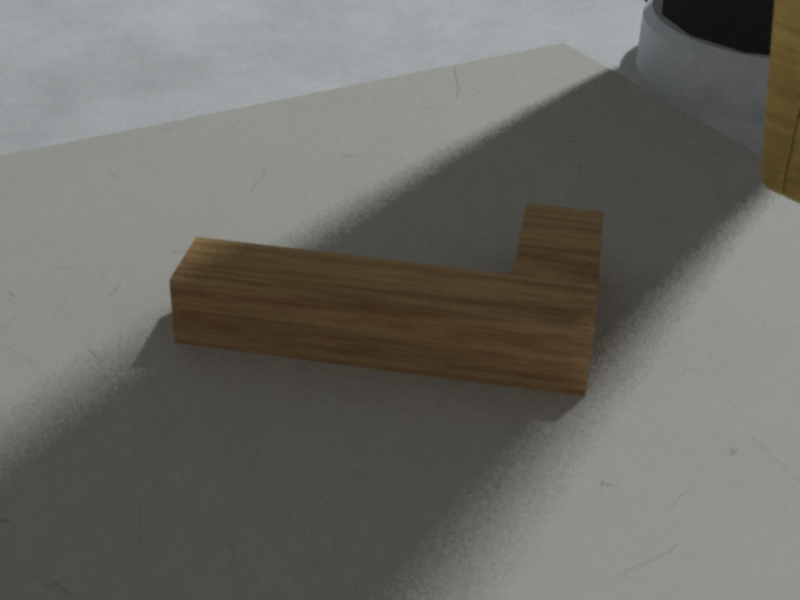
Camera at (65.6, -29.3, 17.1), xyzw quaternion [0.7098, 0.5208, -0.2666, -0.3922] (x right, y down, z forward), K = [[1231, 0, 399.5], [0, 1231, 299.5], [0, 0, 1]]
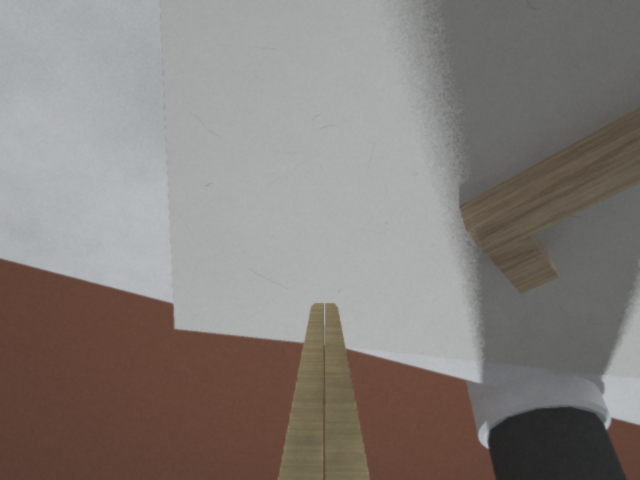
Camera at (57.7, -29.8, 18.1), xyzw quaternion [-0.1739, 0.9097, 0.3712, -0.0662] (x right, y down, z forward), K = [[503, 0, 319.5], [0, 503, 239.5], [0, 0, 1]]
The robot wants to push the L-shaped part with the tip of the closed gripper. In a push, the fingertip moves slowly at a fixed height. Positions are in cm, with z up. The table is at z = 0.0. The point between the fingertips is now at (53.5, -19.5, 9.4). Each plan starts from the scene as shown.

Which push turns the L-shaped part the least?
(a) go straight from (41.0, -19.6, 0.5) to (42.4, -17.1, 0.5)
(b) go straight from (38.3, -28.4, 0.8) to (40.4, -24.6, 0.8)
(b)

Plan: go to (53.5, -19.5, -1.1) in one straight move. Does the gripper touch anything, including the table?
Yes.

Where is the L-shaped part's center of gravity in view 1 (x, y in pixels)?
(432, 302)

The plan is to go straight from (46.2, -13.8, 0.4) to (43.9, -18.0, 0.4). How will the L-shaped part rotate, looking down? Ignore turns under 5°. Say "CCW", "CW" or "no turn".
no turn

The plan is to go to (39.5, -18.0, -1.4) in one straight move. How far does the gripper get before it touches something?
About 12.5 cm

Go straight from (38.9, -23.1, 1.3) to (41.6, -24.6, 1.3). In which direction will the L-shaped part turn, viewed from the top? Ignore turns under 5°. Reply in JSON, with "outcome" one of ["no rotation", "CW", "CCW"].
{"outcome": "CCW"}

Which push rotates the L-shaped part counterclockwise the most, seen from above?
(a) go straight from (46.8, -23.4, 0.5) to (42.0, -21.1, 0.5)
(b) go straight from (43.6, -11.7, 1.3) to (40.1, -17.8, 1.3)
(b)

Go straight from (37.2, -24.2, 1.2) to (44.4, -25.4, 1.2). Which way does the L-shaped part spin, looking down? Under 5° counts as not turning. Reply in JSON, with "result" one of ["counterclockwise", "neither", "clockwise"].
{"result": "counterclockwise"}

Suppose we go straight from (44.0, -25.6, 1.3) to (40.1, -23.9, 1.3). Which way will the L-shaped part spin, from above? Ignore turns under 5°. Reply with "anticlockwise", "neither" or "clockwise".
clockwise

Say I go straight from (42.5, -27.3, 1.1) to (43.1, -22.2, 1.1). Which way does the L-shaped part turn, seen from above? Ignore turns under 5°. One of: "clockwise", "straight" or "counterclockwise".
clockwise
